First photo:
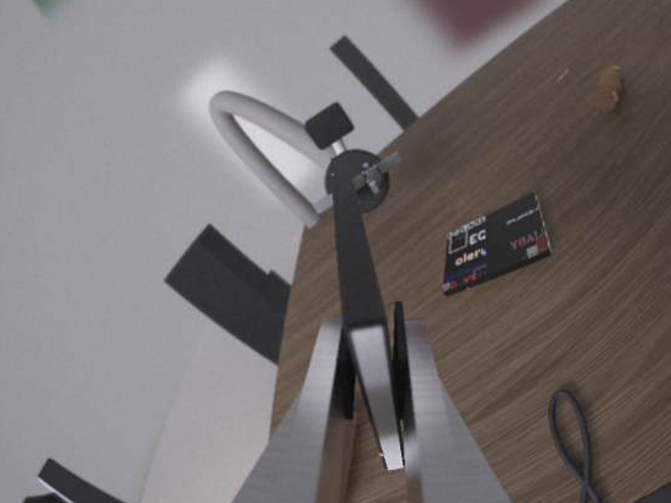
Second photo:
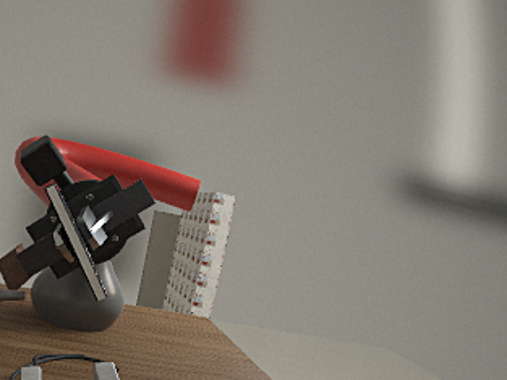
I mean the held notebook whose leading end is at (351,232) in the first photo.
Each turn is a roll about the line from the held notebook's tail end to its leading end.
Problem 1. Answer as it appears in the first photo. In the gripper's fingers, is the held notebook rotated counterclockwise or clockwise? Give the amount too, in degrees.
6° counterclockwise
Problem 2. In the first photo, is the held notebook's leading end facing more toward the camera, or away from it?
Away
